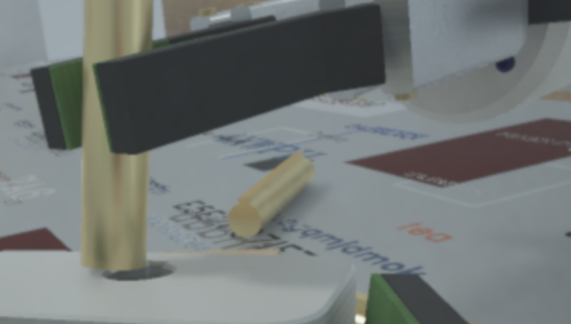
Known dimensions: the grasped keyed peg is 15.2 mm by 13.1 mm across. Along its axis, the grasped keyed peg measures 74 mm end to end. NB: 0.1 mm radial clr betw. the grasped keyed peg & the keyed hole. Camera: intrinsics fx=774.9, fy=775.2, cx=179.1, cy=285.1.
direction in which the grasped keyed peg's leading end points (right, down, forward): [-0.04, 0.98, 0.19]
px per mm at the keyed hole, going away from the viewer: 1.1

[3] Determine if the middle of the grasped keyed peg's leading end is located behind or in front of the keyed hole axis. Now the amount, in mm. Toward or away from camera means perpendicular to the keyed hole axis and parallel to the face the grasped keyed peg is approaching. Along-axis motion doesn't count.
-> behind, 3 mm

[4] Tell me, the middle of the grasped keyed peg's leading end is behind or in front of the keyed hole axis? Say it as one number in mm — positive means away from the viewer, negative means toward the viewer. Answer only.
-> 3
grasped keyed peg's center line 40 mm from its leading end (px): (117, 56)

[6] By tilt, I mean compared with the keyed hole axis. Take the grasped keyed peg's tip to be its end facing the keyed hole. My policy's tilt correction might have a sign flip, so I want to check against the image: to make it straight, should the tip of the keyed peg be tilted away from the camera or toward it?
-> The tip should be tilted away from the camera.
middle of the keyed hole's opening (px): (139, 271)
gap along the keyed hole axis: 1 mm
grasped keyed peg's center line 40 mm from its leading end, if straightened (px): (94, 55)
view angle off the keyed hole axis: 77 degrees

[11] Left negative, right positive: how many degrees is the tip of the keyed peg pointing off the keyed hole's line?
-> -6°

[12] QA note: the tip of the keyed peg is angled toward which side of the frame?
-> Left
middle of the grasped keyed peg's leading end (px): (113, 264)

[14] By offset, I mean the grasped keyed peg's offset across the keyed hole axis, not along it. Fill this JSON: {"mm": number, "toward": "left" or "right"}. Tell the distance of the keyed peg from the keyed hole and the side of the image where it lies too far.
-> {"mm": 5, "toward": "left"}

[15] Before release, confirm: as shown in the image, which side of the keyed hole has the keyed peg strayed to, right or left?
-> Left
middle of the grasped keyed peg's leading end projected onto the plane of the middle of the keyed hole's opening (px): (114, 270)
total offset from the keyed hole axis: 6 mm
